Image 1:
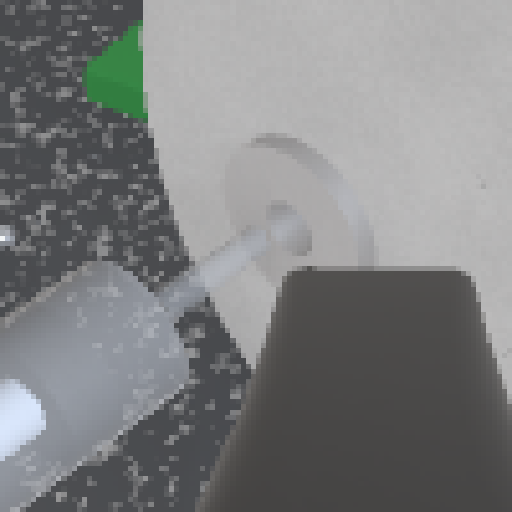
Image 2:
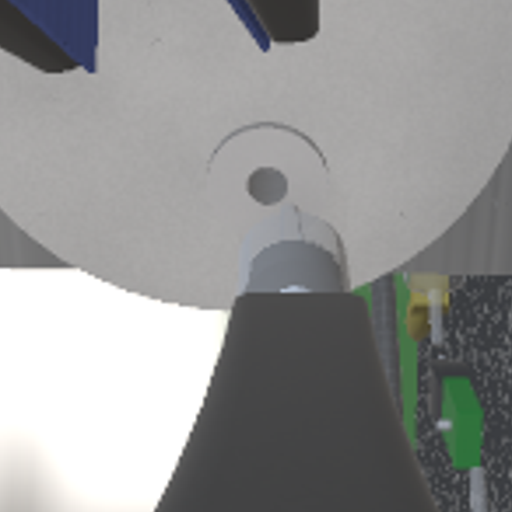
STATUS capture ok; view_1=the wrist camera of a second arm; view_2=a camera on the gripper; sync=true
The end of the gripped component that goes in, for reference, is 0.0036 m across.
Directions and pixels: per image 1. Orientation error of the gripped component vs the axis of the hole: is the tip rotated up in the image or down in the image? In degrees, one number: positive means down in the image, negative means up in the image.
-1
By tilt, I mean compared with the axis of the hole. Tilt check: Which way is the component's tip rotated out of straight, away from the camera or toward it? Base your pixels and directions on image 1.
The tip is rotated 2° toward the camera.
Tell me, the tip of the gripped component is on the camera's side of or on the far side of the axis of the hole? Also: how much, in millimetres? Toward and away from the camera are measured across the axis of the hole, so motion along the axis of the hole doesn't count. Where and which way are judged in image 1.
5 mm to the far side
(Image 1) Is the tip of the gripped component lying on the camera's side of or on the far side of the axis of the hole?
Far side
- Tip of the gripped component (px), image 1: (259, 238)
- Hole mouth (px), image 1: (289, 229)
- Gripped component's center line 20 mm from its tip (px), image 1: (111, 343)
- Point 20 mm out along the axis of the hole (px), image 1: (141, 332)
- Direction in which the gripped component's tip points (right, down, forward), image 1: [0.65, -0.54, 0.53]
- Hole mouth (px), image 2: (267, 186)
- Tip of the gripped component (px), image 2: (289, 211)
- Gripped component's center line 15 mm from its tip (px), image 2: (292, 254)
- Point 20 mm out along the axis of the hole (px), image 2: (263, 240)
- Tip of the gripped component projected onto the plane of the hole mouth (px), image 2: (289, 210)
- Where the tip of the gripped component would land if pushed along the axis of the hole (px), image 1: (261, 237)
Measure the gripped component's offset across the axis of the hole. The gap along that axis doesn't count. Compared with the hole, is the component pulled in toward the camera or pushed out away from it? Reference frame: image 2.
Pushed out
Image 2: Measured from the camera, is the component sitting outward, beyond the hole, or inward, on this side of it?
Outward
